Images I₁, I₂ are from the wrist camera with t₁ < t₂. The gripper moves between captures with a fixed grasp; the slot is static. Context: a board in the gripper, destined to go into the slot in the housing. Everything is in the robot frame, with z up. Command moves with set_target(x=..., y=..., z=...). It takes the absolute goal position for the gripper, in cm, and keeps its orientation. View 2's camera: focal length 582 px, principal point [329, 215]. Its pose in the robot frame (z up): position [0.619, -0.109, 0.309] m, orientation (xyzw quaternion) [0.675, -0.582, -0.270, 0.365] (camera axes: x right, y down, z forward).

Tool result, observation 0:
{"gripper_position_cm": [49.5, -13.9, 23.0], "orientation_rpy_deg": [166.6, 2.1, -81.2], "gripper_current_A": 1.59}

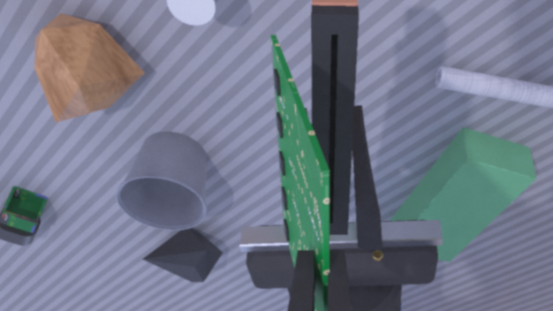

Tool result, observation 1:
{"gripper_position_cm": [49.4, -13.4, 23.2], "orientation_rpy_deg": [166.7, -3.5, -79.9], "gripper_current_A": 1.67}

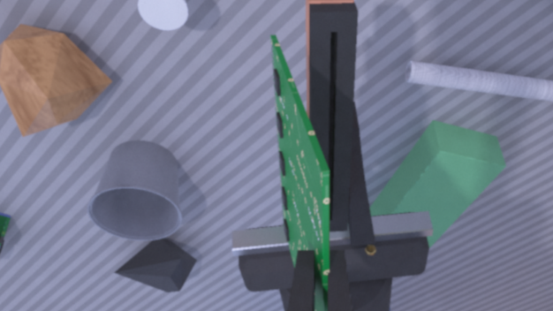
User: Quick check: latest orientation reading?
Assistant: [166.7, -3.5, -79.9]

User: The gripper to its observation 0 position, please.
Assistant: set_target(x=49.5, y=-13.9, z=23.0)

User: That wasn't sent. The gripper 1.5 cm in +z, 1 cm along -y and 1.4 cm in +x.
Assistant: set_target(x=50.8, y=-14.4, z=24.7)
